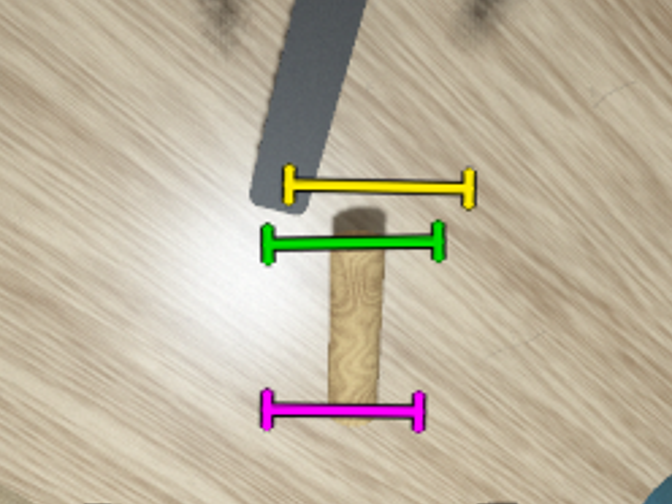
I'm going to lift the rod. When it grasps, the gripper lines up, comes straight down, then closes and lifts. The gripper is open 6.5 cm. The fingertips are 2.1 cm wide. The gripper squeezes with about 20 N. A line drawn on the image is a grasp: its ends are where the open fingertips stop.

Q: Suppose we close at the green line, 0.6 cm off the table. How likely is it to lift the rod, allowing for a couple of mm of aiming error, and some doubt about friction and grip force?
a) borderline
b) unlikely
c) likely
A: c
